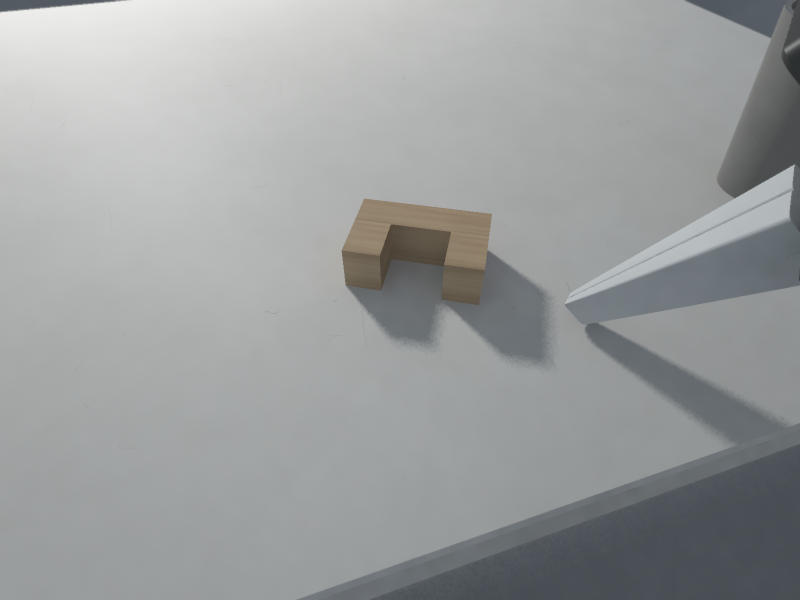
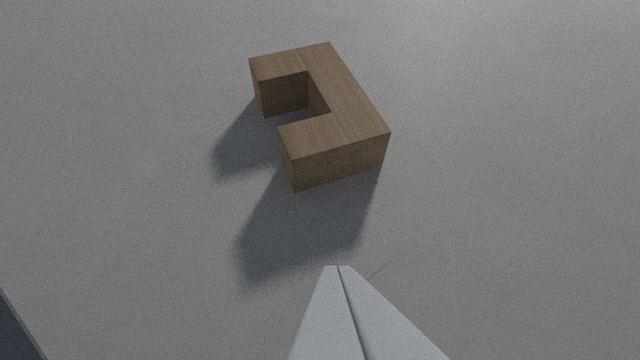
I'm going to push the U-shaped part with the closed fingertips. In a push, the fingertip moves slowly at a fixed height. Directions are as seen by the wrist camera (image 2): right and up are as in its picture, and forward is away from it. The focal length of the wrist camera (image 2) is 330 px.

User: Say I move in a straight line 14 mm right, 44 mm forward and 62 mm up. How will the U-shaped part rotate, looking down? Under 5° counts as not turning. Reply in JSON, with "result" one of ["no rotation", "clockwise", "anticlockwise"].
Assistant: {"result": "anticlockwise"}

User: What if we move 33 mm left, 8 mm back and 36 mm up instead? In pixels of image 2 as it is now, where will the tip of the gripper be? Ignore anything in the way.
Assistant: [254, 195]

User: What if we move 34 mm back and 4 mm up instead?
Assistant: [342, 305]

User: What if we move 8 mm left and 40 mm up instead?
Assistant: [317, 187]

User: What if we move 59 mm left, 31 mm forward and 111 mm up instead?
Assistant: [216, 45]
